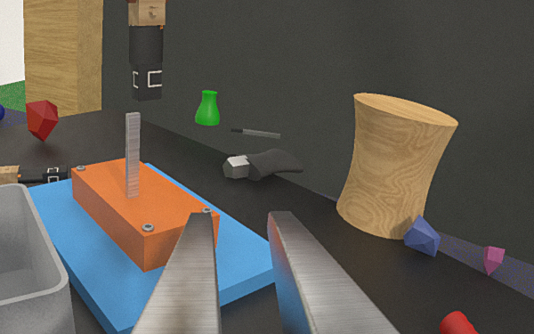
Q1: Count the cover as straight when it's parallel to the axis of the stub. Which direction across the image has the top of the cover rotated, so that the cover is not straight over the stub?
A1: Left
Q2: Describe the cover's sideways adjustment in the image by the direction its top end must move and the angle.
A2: Right, 2°
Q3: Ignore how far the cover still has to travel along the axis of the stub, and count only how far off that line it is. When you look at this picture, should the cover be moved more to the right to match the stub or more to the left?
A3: left
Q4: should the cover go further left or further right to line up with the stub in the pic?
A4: further left
